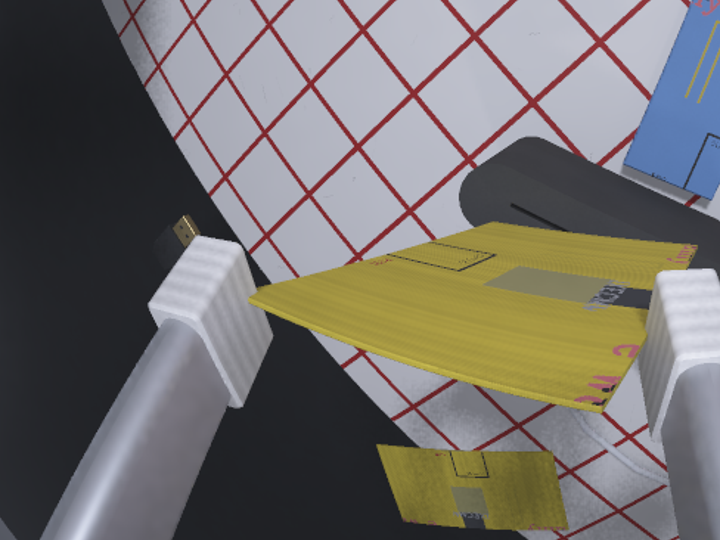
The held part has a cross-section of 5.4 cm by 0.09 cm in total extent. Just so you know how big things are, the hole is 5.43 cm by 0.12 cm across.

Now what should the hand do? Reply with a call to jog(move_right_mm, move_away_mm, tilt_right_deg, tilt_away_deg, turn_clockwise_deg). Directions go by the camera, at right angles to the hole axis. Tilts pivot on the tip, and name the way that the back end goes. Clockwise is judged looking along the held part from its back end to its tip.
jog(2.7, 7.3, 13, 4, 23)
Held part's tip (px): (590, 236)
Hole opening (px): (598, 247)
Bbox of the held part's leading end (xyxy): [498, 222, 692, 248]
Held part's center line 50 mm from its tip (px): (506, 286)
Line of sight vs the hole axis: 19 degrees
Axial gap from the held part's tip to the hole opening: 14.2 mm
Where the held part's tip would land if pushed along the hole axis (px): (594, 221)
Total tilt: 14 degrees
